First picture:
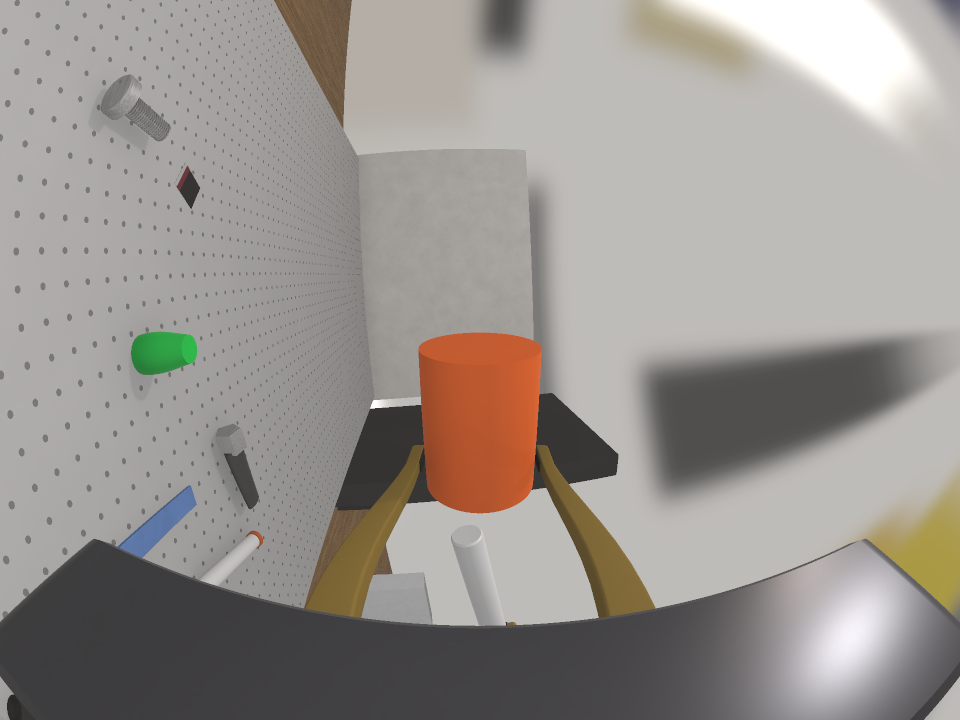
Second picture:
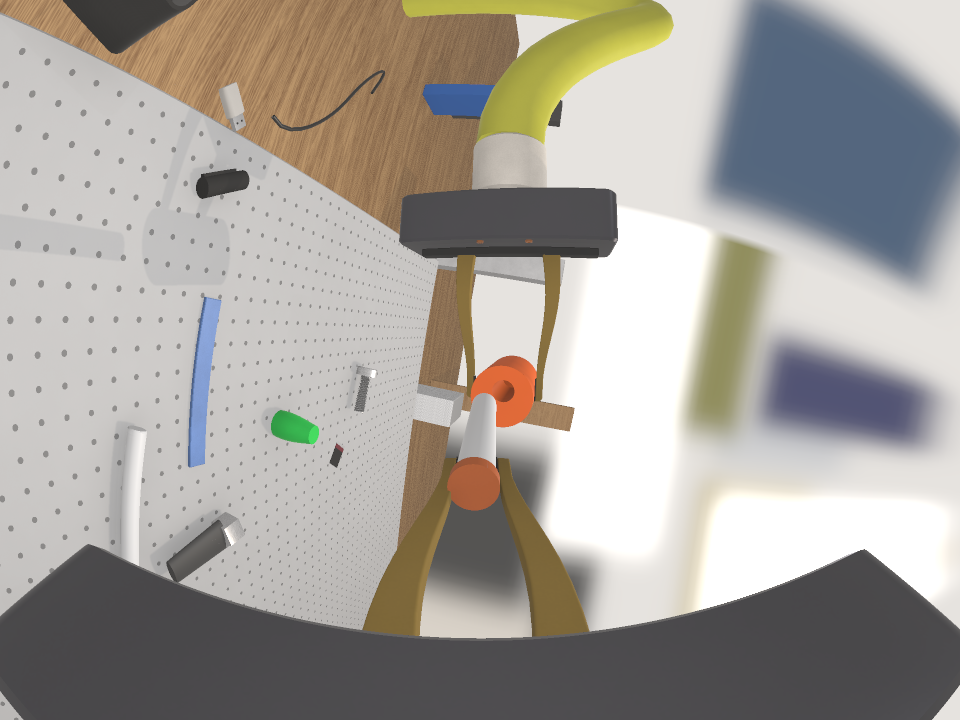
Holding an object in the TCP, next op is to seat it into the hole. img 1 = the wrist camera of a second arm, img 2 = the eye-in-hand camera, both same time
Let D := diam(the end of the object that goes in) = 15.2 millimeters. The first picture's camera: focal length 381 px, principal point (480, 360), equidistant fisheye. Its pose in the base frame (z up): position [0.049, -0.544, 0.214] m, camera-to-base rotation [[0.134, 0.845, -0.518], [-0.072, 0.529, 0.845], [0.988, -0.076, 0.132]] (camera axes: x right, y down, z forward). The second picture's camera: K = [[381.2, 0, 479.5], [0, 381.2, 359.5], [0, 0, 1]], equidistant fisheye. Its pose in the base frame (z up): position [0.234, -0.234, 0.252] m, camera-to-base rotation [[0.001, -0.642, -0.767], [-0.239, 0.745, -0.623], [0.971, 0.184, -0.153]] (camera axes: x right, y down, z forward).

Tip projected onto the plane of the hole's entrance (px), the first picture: (465, 482)
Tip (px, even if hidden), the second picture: (484, 404)
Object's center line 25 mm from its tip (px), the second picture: (482, 415)
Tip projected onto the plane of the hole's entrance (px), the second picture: (492, 393)
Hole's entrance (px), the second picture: (503, 391)
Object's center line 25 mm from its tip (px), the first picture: (476, 568)
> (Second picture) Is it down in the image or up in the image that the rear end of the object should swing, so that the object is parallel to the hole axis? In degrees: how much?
0.1° up
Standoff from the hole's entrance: 0.0304 m
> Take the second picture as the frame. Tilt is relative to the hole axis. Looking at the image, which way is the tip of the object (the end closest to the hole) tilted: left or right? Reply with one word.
left
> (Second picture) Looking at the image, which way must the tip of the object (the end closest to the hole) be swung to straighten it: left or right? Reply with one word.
right
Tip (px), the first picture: (466, 534)
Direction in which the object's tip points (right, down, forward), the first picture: [-0.17, -0.94, -0.29]
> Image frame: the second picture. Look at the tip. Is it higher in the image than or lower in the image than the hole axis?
Lower
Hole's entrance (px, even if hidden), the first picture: (482, 485)
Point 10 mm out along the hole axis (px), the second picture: (500, 394)
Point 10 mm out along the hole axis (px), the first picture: (482, 504)
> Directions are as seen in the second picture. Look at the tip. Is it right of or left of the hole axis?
Left
